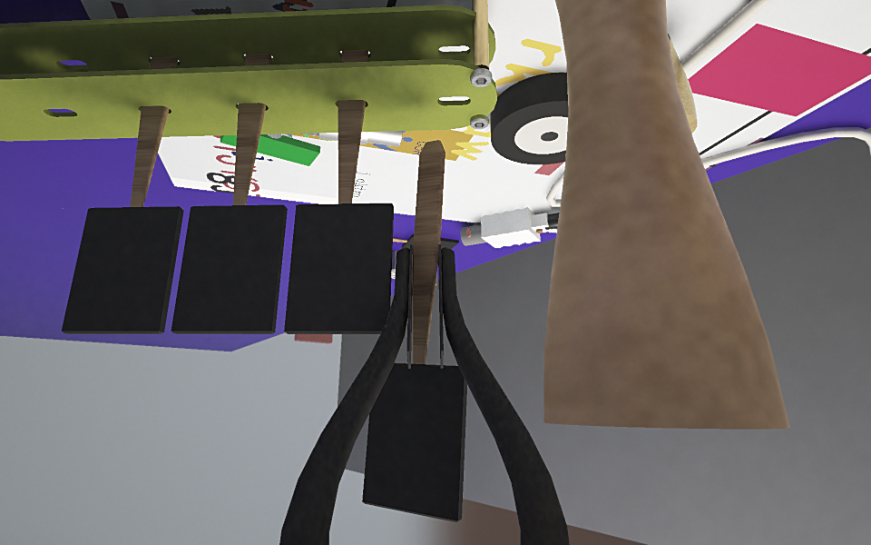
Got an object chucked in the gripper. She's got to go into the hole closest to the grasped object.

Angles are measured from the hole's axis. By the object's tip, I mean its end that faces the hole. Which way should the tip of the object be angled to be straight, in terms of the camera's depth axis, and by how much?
Away from the camera, 3°

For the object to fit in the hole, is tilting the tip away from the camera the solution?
Yes

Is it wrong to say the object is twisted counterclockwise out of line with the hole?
No

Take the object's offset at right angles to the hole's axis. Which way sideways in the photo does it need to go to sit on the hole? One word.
right

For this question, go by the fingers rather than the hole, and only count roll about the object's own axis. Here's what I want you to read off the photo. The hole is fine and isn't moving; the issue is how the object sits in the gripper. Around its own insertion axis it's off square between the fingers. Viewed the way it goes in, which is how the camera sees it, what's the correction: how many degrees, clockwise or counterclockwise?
27 degrees clockwise

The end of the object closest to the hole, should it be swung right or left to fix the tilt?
It should be swung left.

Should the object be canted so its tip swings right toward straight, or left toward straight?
Left

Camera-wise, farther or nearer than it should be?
Farther

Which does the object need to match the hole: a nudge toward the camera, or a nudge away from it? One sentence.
It needs a nudge toward the camera.

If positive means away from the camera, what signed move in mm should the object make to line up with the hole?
-3 mm
